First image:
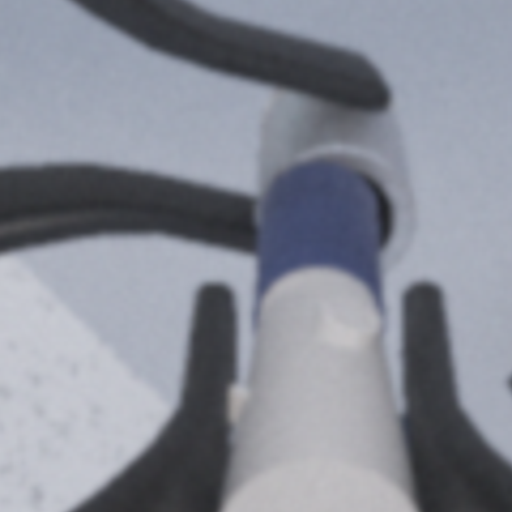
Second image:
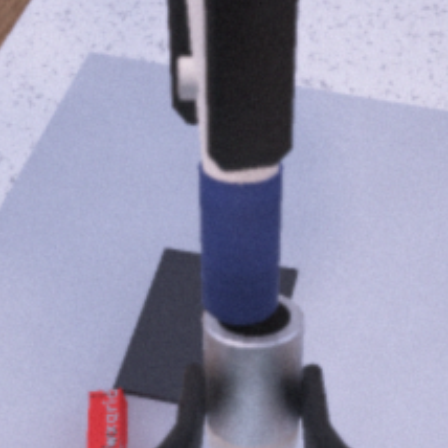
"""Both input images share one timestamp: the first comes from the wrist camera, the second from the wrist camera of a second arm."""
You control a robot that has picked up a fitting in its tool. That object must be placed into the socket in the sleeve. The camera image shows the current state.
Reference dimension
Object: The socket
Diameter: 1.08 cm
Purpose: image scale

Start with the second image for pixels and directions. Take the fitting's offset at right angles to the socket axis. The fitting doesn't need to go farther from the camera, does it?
Yes, it does.
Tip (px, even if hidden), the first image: (318, 212)
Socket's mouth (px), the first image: (337, 220)
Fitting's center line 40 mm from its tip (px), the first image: (319, 459)
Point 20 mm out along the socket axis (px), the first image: (345, 325)
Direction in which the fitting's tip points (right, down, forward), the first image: [-0.01, -0.40, 0.92]
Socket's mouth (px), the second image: (253, 315)
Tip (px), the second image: (240, 303)
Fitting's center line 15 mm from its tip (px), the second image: (240, 206)
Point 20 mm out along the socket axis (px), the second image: (254, 187)
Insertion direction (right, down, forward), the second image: [-0.03, 0.84, 0.55]
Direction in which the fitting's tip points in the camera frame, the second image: [-0.03, 0.82, 0.57]
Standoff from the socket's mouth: 4 mm
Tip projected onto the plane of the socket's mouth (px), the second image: (240, 325)
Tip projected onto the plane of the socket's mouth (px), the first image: (318, 195)
